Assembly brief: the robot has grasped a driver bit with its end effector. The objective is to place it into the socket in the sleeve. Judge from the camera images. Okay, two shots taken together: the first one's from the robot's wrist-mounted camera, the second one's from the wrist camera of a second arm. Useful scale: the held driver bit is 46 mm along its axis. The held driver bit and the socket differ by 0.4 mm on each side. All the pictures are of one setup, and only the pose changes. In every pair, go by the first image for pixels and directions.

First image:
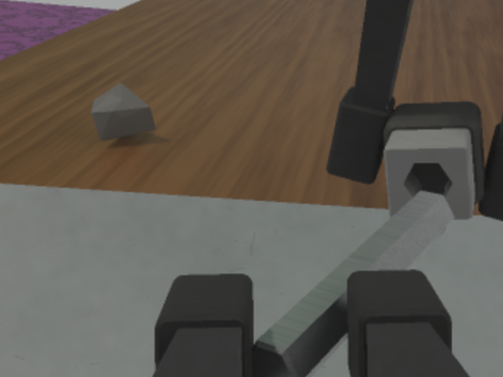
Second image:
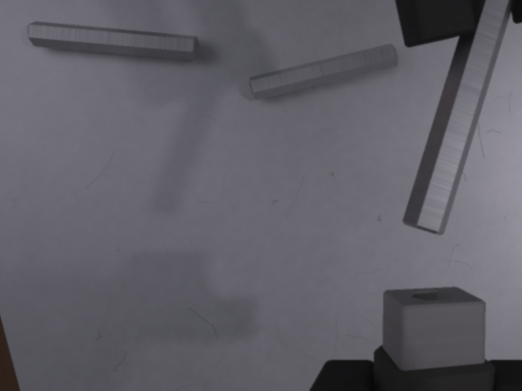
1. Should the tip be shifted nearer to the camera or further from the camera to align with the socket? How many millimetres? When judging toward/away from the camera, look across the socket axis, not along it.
0 mm
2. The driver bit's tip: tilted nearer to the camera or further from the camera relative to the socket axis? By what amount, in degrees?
5.9° nearer
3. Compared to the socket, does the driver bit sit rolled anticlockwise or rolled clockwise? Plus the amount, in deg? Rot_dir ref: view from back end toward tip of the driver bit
5.2° clockwise
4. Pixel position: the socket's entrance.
[427, 183]
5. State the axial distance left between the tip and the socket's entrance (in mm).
11

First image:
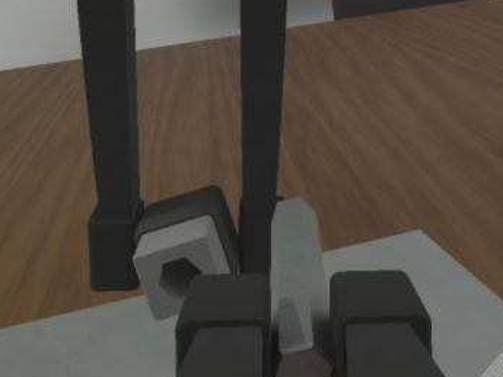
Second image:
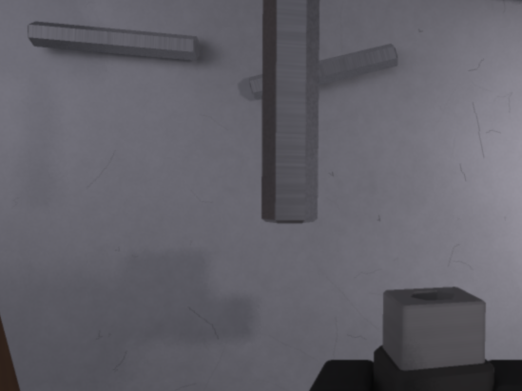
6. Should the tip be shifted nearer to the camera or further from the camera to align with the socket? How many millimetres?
18 mm further
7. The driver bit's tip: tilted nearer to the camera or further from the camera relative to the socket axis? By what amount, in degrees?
0.1° nearer
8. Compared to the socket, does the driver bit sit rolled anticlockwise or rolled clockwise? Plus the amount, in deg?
3.2° clockwise
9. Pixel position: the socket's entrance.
[180, 278]
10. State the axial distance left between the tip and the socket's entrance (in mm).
13
